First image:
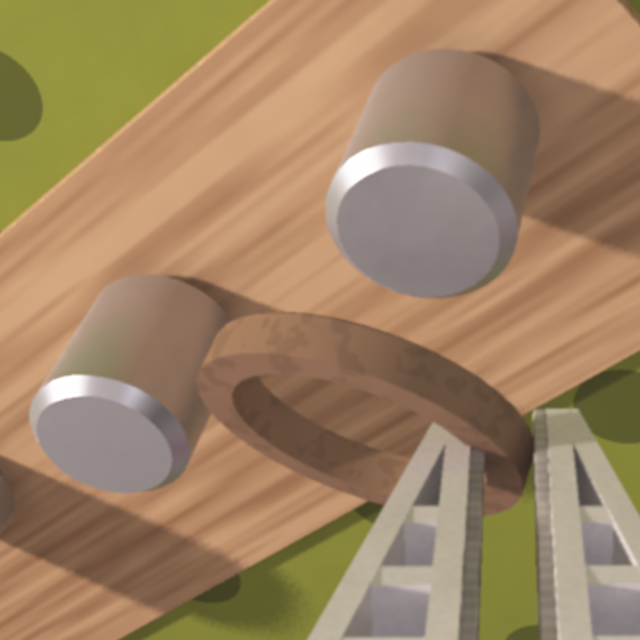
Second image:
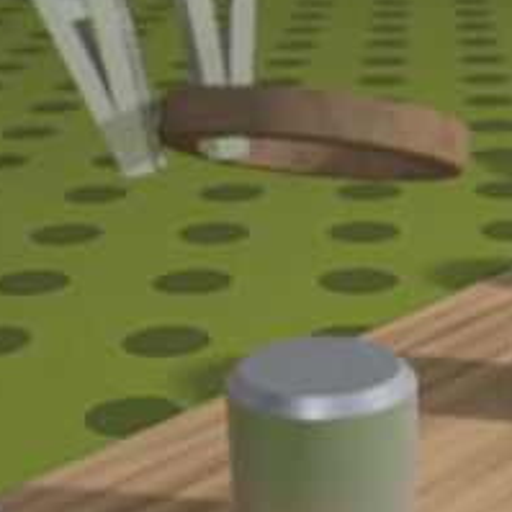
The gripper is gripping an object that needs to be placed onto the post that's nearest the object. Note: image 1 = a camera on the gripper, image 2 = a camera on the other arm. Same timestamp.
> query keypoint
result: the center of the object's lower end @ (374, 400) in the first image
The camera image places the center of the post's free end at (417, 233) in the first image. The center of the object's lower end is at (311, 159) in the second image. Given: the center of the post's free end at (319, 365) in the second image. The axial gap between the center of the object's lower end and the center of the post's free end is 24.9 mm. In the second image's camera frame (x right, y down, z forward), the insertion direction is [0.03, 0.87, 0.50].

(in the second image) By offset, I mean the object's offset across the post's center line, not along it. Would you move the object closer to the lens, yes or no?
Yes

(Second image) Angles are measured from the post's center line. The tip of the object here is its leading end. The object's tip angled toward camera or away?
toward

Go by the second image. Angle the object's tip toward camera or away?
away

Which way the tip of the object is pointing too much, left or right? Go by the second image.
It points too much to the left.

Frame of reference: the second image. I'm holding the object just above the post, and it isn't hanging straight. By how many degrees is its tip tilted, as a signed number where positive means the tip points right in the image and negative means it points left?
-7.4°

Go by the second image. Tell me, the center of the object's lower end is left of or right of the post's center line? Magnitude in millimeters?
Left, 0.4 mm
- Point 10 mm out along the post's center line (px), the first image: (401, 284)
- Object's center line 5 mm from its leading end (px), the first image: (358, 441)
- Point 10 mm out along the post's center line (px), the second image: (317, 289)
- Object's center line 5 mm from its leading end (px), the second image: (315, 116)
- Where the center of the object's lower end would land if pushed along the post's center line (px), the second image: (316, 352)
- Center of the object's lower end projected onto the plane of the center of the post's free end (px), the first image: (418, 260)

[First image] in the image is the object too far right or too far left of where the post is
too far right

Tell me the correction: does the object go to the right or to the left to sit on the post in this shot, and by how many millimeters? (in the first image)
To the left, 1.2 millimeters
